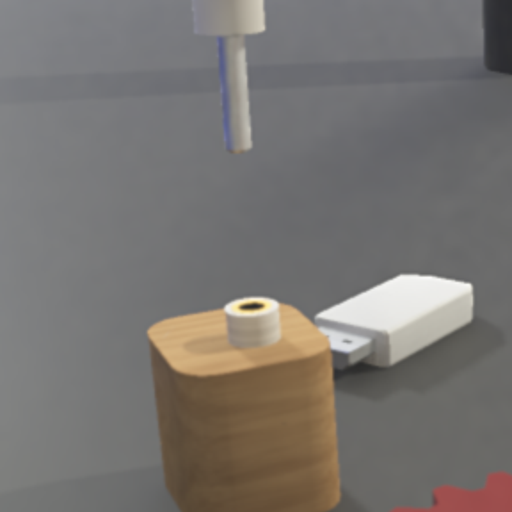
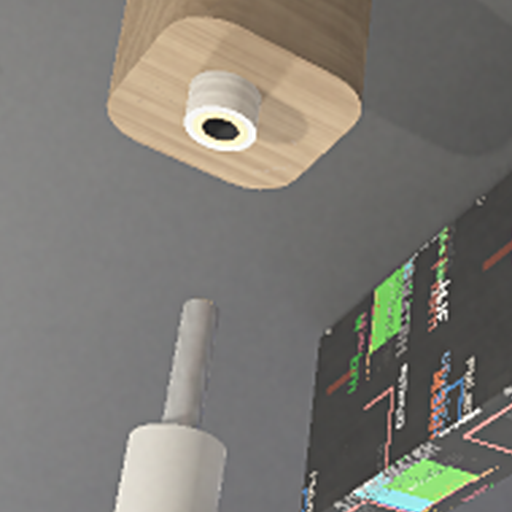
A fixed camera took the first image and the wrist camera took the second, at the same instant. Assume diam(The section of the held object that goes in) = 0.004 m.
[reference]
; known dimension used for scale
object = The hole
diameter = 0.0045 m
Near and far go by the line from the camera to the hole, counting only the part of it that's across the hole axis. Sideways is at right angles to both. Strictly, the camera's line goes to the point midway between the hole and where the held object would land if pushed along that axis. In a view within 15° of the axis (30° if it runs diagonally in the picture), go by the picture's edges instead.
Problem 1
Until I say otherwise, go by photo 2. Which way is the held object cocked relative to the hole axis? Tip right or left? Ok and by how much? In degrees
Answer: 1° right

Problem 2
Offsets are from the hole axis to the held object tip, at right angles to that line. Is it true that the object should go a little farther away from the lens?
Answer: Yes

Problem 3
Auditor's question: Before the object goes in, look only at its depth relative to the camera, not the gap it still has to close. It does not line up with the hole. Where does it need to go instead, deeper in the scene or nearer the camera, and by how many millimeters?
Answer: Deeper in the scene, 1 mm
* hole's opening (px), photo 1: (251, 306)
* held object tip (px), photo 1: (238, 151)
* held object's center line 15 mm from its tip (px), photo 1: (231, 51)
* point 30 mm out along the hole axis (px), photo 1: (235, 120)
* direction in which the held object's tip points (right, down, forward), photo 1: [0.02, 0.94, 0.33]
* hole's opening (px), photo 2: (220, 129)
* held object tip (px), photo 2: (202, 304)
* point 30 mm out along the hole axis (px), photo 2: (188, 341)
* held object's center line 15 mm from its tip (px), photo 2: (182, 420)
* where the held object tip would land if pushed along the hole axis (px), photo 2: (229, 124)
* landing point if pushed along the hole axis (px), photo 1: (252, 310)
